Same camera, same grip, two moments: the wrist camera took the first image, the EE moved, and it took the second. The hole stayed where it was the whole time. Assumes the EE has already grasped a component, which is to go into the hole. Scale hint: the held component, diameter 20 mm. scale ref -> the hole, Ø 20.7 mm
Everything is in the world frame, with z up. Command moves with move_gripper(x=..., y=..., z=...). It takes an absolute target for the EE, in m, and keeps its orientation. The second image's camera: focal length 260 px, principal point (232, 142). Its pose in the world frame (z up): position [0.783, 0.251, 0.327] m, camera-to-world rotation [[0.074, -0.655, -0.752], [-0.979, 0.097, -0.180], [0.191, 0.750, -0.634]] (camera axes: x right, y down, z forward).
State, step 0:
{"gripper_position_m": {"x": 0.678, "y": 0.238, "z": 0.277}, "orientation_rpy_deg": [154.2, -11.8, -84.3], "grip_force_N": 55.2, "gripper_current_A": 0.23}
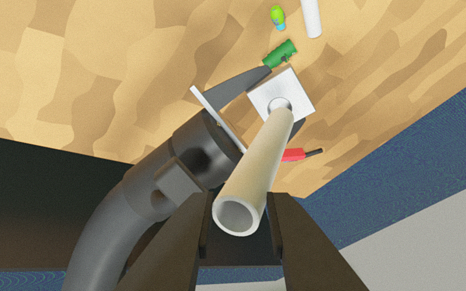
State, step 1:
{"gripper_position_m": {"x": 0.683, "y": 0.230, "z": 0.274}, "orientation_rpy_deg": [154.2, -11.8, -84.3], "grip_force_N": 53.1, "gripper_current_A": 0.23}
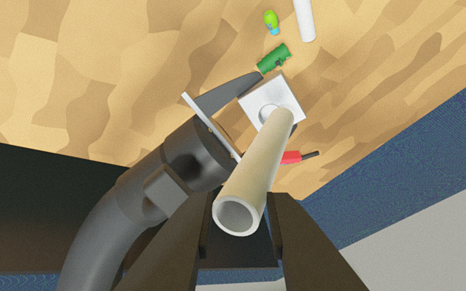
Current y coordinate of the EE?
0.230 m
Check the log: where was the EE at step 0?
{"x": 0.678, "y": 0.238, "z": 0.277}
